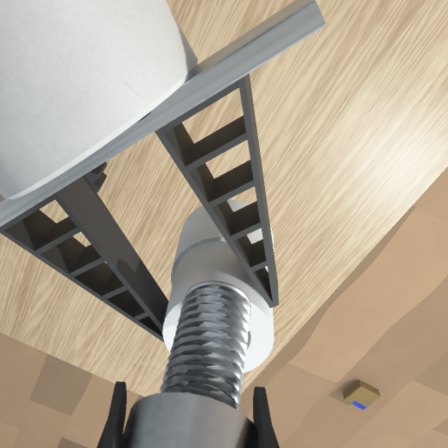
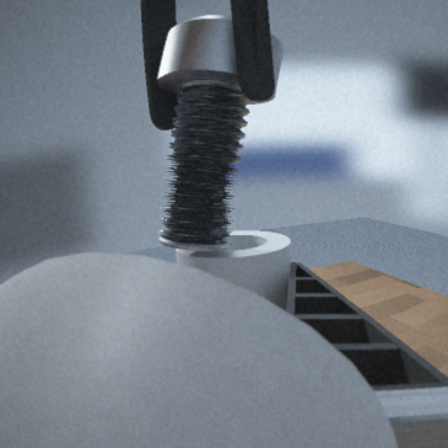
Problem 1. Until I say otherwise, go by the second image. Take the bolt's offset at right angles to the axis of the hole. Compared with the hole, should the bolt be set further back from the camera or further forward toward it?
Further back
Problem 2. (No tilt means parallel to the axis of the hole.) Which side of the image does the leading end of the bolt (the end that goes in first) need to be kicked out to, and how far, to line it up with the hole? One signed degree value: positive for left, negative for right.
-10°
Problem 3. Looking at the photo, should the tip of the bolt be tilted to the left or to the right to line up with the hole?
To the right.
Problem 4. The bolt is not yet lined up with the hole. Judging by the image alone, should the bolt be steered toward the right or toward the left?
Toward the right
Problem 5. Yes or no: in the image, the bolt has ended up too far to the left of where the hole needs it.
Yes
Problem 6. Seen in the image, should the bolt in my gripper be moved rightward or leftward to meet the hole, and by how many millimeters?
Rightward, 11 mm
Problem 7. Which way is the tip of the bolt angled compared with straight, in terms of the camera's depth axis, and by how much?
Toward the camera, 4°
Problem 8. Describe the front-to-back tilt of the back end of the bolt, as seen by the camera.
Leaning away from the camera
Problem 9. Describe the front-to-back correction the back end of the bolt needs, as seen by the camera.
Leaning toward the camera
